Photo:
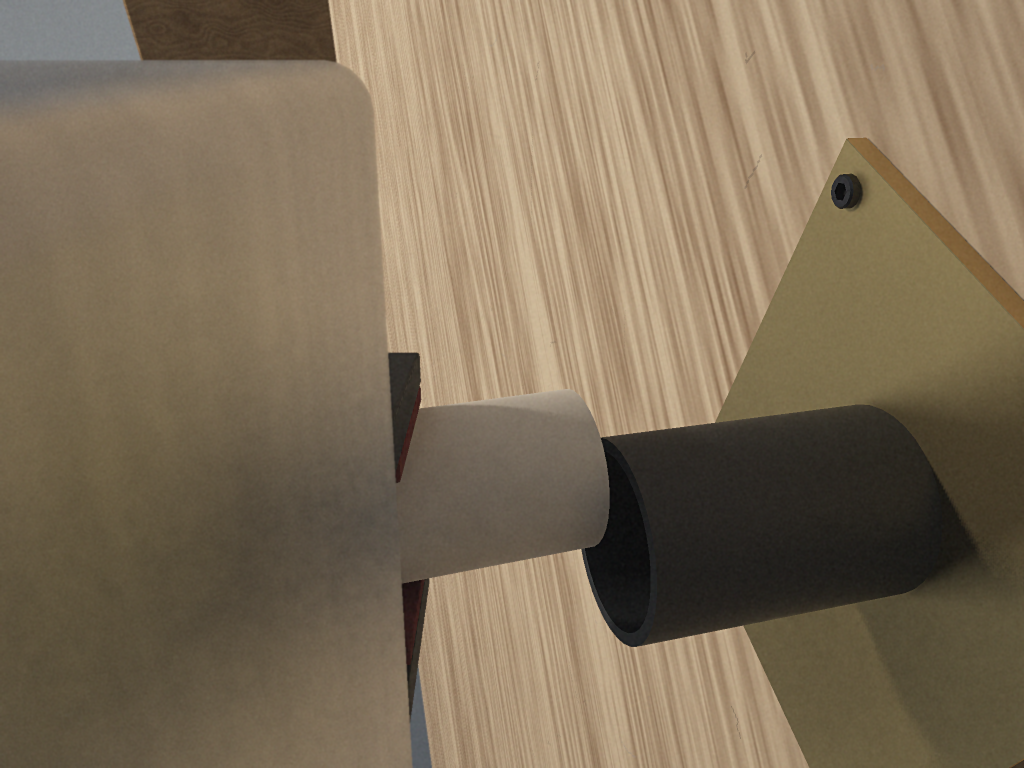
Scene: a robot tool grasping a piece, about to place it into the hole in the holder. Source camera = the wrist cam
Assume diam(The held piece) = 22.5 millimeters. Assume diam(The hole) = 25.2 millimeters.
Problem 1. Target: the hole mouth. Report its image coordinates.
[611, 540]
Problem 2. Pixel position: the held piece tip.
[576, 467]
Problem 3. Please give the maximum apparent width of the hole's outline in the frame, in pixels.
185
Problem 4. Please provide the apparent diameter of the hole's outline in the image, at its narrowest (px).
63
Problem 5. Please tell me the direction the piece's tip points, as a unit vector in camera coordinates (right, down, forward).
[0.95, -0.12, 0.29]
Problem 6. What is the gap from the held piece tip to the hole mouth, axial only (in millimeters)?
3.0
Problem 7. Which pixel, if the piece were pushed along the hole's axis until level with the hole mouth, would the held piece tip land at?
[595, 464]
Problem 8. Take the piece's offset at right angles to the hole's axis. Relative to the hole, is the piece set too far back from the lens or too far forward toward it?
Too far back from the lens, 1.5 mm.
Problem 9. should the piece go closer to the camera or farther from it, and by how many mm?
closer to the camera, 1.5 mm
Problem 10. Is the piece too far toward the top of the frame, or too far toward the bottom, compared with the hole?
Too far toward the top
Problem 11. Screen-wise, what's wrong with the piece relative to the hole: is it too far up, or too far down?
It's too far up on the screen.
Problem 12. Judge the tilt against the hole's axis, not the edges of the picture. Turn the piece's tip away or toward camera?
toward
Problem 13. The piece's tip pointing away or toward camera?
away
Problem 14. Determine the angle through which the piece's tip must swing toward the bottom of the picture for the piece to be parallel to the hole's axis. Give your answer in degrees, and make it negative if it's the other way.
+1.4
